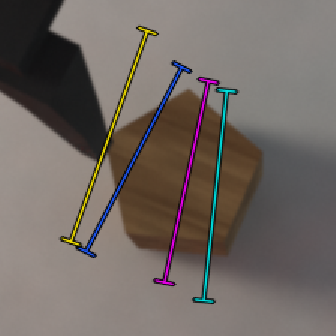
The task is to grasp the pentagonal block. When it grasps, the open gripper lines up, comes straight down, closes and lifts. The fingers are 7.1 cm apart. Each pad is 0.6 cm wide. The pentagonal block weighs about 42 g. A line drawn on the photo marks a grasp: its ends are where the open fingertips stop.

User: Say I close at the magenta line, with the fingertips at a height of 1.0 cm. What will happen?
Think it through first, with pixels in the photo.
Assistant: Open fingertips: (164, 282) and (208, 80)
Way in: clear.
The fingers overlap it by 3.2 cm from their tips.
Width at the pads: 4.7 cm
Once gripped, the pads press on it head-on.
Weight: about 42 g
Center of mass: (185, 181), 0.3 cm horizontally from the middle of where it's gripped
The pads can hold that.
Answer: It's held firmly, and lifts cleanly.
